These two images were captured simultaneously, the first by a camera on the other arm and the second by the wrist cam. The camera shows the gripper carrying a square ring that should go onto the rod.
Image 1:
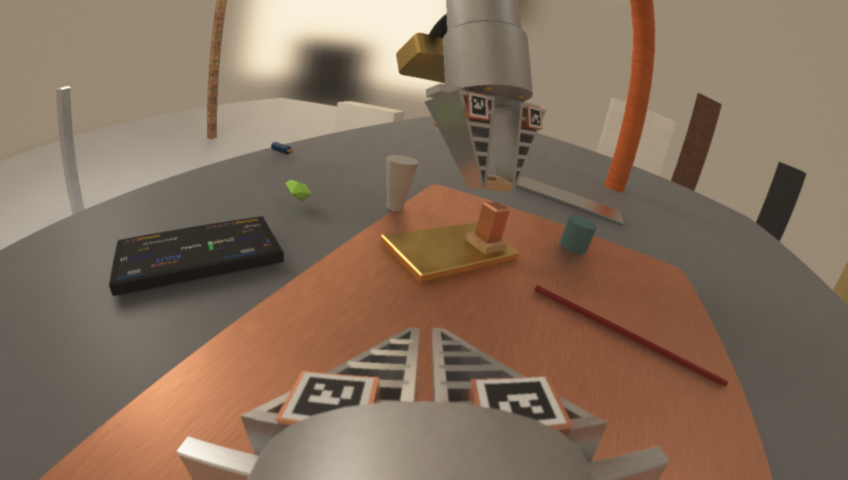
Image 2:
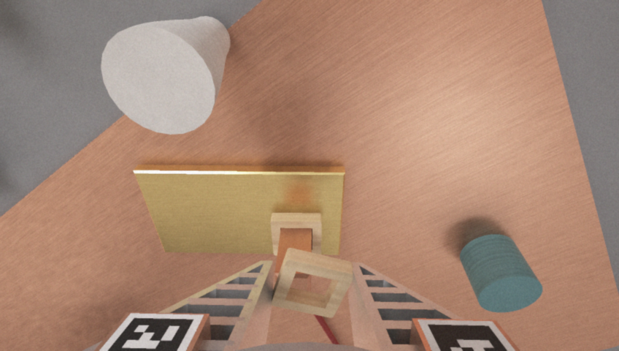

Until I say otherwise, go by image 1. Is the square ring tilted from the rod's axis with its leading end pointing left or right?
right

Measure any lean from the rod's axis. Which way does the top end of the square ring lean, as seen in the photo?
Left

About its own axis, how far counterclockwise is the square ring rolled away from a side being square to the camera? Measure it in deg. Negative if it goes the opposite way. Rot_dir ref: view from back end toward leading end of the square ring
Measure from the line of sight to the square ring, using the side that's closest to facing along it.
31

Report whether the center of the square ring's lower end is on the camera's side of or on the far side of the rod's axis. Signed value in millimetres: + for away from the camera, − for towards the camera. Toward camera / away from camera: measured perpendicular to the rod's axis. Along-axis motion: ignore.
16.4

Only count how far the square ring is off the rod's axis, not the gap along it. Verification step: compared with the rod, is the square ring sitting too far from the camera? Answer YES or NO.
YES

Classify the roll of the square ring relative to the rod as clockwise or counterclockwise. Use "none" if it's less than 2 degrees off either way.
clockwise

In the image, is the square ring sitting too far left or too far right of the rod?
Left

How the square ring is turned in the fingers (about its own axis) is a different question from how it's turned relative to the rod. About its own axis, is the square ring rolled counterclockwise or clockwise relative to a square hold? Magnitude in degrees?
clockwise, 16 degrees

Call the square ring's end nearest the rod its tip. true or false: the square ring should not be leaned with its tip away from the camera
false

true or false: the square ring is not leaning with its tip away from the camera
true
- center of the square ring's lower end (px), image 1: [491, 186]
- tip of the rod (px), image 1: [496, 205]
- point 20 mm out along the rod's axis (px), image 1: [504, 178]
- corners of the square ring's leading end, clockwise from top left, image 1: [471, 181], [496, 183], [511, 191], [484, 189]
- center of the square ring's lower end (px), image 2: [311, 277]
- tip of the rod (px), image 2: [293, 287]
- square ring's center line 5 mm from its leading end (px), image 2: [311, 288]
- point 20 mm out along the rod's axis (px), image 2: [289, 336]
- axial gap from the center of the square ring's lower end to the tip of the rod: 7.6 mm
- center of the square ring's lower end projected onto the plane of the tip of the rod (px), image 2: [311, 259]
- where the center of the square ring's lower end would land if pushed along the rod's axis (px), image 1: [488, 195]

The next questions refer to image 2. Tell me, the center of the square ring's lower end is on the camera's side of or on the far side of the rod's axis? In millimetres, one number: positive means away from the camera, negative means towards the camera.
-16.8

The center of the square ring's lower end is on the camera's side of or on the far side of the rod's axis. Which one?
camera's side
